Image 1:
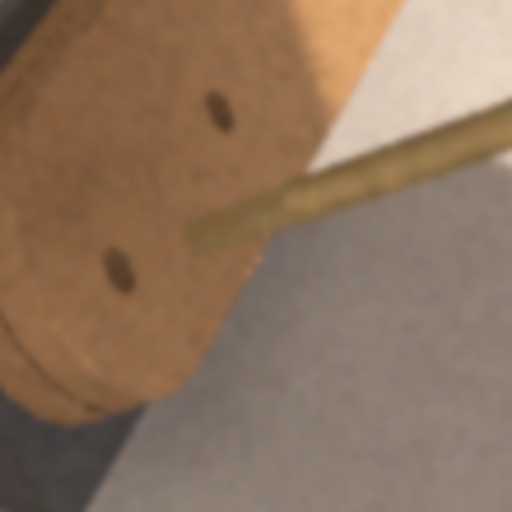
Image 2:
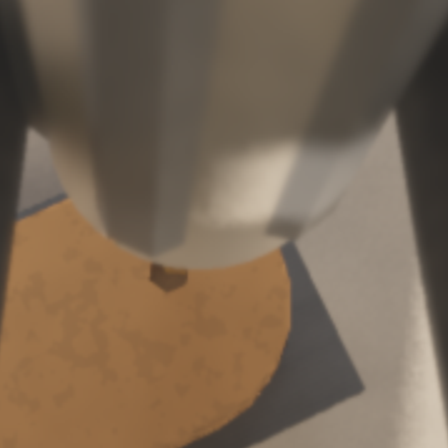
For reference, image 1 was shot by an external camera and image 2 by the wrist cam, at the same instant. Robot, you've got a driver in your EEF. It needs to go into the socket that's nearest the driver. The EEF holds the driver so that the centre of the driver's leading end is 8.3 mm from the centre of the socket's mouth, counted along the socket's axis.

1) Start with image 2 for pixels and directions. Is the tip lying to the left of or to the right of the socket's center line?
Right
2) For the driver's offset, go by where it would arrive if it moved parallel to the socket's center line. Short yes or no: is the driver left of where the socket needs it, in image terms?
No
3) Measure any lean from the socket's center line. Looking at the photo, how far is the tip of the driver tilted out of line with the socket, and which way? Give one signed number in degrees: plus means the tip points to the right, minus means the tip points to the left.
-2°
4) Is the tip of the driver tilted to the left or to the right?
The tip is tilted to the left.
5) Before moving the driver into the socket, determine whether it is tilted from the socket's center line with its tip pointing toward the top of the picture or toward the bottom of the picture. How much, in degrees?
Down, 1°
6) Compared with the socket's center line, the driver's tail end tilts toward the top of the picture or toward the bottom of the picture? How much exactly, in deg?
Up, 1°
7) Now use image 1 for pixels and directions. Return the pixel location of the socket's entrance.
(118, 270)
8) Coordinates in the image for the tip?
(194, 239)
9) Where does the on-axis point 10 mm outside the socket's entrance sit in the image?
(218, 232)
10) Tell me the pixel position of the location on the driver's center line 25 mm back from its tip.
(463, 142)
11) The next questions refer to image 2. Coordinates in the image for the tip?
(176, 257)
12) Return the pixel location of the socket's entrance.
(168, 271)
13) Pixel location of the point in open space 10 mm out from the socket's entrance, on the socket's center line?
(167, 252)
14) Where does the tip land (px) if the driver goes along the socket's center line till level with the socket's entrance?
(177, 272)
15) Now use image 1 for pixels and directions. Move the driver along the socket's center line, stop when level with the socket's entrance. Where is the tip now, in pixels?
(112, 270)
